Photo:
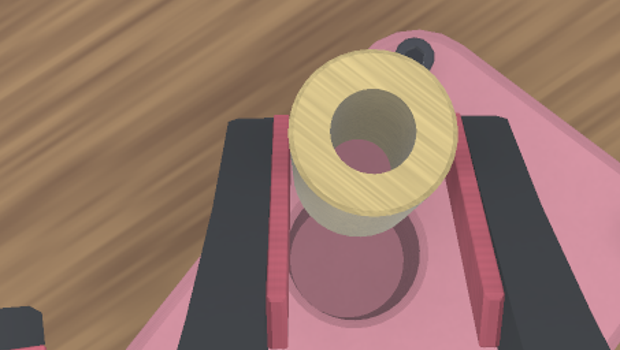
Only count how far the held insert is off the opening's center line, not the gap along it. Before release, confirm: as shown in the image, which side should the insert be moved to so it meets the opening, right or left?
Left
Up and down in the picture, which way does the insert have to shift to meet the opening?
Down
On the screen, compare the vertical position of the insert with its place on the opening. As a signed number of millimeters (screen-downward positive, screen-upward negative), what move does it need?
+9.5 mm
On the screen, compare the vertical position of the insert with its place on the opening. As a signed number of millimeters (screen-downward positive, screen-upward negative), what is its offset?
-9.5 mm
